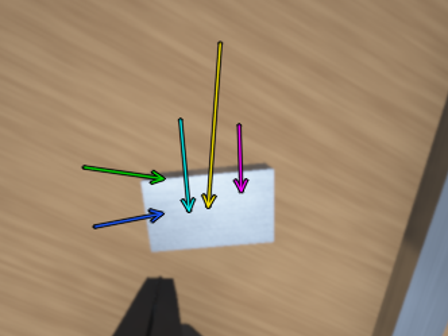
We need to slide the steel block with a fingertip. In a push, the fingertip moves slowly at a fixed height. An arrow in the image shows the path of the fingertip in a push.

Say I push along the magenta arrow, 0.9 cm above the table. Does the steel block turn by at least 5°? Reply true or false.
true
